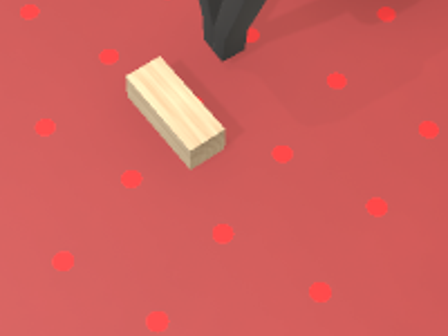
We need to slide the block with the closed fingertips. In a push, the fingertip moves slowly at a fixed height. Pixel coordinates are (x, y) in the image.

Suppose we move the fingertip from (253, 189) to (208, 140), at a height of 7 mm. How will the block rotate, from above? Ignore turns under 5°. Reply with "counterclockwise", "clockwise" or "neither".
neither
